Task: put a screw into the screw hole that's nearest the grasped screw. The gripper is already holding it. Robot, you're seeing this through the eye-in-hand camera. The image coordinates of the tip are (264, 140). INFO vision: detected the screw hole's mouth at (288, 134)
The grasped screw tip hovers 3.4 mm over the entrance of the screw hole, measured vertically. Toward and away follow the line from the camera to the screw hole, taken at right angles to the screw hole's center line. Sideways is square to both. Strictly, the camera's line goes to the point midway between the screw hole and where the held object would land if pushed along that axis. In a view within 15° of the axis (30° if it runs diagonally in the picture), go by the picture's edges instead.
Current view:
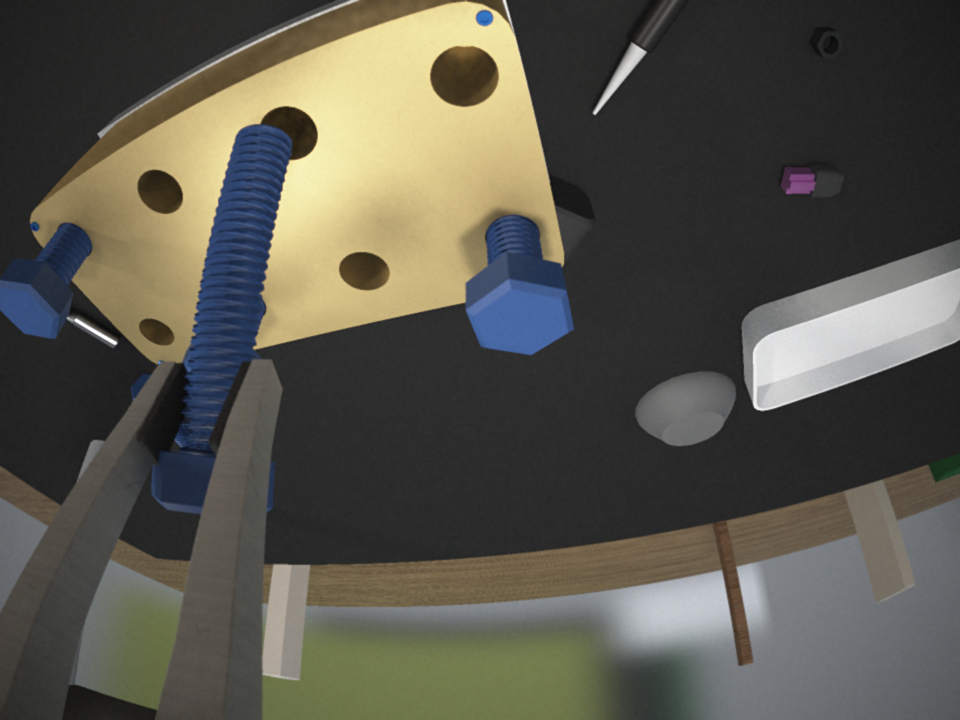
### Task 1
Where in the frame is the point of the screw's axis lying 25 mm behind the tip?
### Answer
(244, 224)

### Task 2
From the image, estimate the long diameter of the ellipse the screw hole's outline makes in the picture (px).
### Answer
60

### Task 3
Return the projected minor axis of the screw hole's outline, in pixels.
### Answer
53

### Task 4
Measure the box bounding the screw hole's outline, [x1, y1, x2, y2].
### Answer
[259, 106, 318, 160]

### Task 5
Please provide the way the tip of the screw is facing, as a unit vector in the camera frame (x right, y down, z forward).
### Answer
[0.03, -0.98, 0.20]

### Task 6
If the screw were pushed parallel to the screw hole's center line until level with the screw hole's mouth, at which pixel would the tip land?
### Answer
(268, 134)

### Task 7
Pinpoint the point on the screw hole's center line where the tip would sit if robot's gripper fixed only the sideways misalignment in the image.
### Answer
(284, 139)

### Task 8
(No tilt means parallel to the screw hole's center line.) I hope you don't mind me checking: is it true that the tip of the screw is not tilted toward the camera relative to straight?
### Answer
No

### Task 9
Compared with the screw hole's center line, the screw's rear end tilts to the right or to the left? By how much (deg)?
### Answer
16° right

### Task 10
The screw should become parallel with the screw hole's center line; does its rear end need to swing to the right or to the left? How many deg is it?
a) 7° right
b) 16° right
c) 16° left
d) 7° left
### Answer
c
